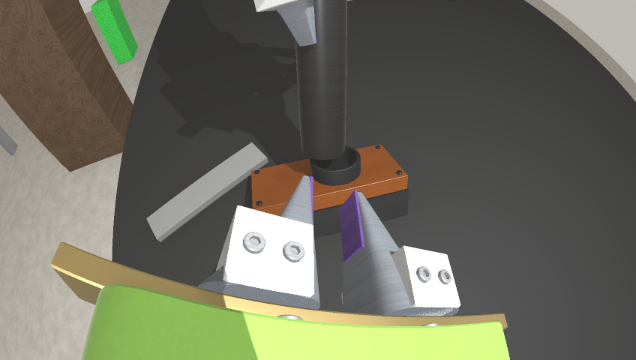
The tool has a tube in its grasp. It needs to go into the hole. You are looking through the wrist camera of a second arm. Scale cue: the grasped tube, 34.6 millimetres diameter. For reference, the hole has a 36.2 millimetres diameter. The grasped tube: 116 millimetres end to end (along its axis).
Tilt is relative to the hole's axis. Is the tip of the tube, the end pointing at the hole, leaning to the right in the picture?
No
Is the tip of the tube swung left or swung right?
It's swung left.
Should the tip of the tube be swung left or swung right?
It should be swung right.
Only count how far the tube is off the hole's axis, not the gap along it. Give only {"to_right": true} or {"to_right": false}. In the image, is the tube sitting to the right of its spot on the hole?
{"to_right": false}
